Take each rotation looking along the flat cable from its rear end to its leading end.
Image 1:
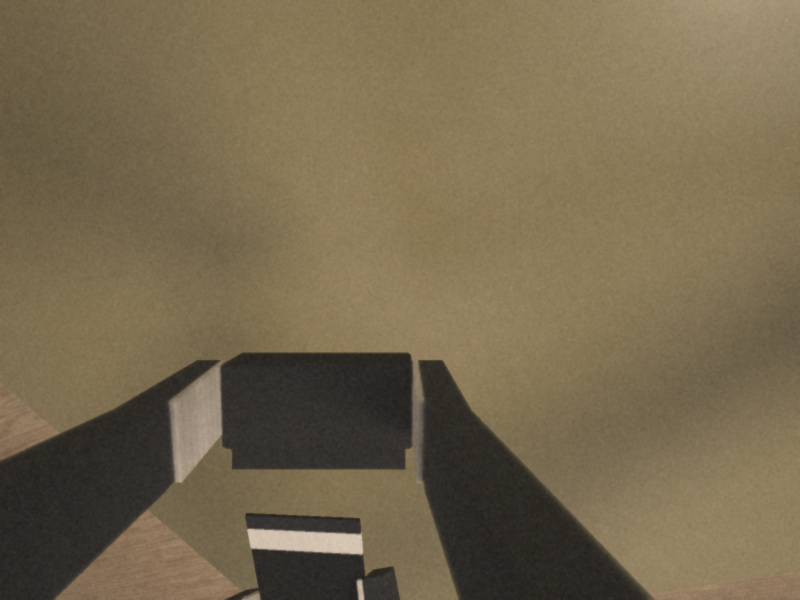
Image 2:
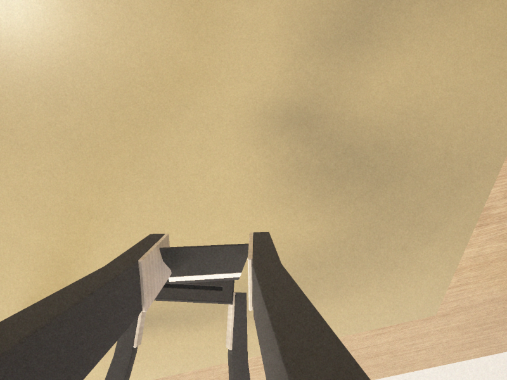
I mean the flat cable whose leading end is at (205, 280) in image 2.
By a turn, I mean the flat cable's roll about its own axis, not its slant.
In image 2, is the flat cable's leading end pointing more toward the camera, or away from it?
away

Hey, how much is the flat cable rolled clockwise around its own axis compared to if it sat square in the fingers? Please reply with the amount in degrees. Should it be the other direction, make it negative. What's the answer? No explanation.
-6
